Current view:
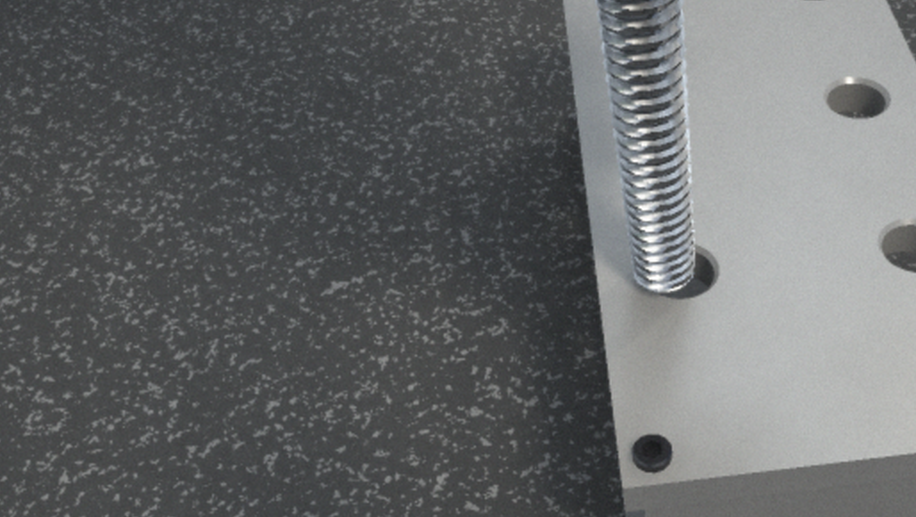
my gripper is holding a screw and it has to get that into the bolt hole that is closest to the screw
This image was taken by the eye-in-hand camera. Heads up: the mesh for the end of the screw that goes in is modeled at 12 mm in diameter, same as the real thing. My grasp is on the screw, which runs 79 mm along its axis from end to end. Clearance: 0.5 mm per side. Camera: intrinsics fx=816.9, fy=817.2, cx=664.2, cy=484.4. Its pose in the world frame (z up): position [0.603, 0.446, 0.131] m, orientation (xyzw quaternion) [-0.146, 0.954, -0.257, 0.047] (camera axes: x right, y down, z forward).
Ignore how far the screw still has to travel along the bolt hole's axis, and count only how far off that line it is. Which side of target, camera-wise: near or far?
Near.
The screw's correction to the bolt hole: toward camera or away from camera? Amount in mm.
Away from camera, 1.8 mm.
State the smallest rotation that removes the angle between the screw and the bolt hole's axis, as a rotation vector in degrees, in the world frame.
[1, -3, 0]
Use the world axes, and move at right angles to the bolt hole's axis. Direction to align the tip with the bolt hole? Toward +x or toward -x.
-x
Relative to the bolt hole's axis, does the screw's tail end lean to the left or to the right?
Left
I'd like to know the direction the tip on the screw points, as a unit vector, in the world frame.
[-0.05, -0.02, -1.00]
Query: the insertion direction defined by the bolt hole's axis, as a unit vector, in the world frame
[0.00, 0.00, -1.00]
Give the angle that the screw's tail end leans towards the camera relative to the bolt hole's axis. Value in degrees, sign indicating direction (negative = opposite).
0
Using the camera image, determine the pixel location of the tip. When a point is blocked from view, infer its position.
(664, 271)
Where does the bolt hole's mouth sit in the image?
(680, 270)
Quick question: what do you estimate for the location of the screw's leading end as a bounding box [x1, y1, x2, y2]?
[633, 249, 695, 294]
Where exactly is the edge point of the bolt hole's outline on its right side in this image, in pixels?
(714, 269)
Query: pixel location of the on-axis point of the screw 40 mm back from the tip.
(645, 71)
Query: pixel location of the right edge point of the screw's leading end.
(695, 270)
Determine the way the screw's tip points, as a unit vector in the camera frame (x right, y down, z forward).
[0.07, 0.50, 0.86]
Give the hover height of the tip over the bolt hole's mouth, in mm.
1.5 mm
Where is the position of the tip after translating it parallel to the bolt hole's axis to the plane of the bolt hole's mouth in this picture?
(664, 277)
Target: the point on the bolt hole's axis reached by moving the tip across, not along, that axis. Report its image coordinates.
(680, 264)
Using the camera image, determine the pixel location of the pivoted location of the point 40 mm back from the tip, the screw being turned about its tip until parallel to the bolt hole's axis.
(660, 70)
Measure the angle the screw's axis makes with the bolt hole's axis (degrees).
3 degrees
